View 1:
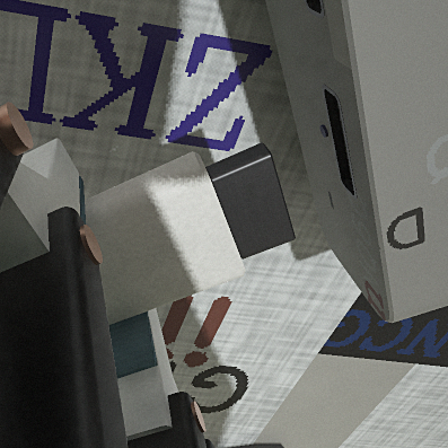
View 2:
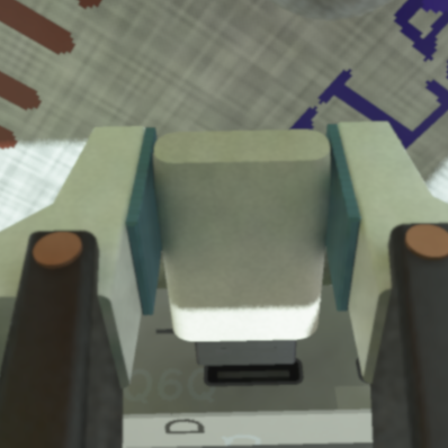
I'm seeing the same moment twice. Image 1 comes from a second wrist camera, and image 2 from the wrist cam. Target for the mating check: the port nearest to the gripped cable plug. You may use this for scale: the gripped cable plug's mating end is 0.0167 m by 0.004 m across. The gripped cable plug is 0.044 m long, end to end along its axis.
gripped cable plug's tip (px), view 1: x=280, y=192
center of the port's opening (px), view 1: x=340, y=144
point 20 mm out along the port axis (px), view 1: x=208, y=199
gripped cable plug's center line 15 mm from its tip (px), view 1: x=183, y=231
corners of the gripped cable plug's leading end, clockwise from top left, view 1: x=262, y=139, x=271, y=152, x=297, y=241, x=287, y=226
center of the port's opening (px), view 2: x=253, y=371
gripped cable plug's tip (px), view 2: x=246, y=355
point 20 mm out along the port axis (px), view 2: x=252, y=301
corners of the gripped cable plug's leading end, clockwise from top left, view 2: x=197, y=346, x=293, y=344, x=295, y=364, x=196, y=366
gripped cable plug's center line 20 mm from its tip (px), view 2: x=244, y=274
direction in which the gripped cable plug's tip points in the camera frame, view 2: [0.01, 0.79, 0.62]
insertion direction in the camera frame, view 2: [0.01, 0.79, 0.62]
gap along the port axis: 10.3 mm
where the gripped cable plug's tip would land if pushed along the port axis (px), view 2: x=246, y=389
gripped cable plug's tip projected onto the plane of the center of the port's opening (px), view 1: x=353, y=163

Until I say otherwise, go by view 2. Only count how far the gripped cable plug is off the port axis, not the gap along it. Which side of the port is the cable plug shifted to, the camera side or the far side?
The camera side, 3.6 mm.

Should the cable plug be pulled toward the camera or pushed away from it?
pushed

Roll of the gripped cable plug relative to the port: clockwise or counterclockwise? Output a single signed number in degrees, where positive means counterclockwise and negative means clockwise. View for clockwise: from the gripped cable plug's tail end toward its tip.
0
